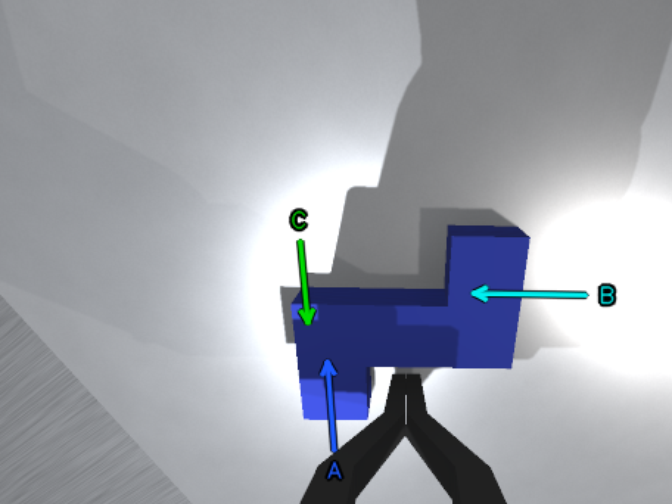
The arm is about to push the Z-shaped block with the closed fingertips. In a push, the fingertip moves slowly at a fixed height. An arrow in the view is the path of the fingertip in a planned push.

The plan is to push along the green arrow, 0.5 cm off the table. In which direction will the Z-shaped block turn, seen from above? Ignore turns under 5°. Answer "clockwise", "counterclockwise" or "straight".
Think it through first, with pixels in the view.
The push goes from [300, 241] to [308, 322].
In the view, it goes mostly down.
The center of mass is at [405, 327].
The push's line passes left of the center of mass.
Pushing down, left of the center of mass, turns it counterclockwise.
Answer: counterclockwise
